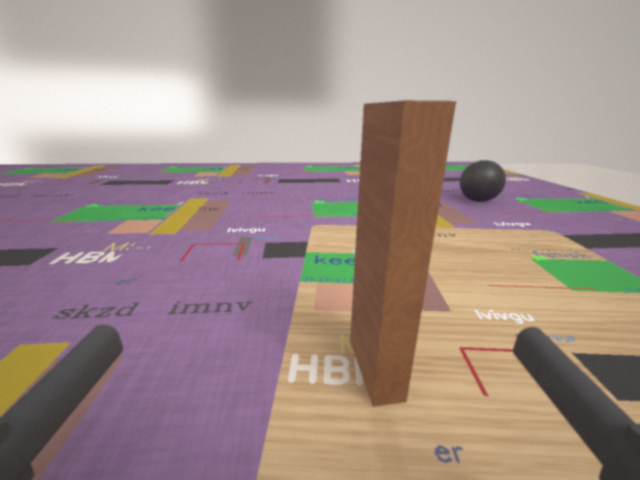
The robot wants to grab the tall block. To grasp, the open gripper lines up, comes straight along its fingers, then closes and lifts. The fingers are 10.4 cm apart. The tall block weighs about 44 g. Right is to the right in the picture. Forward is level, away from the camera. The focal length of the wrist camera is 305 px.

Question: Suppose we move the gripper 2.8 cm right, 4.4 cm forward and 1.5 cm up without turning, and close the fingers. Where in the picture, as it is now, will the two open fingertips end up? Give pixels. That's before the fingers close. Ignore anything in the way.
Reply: (254, 229) and (529, 231)

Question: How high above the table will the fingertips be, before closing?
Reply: 7.4 cm

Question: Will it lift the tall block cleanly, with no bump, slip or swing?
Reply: Yes
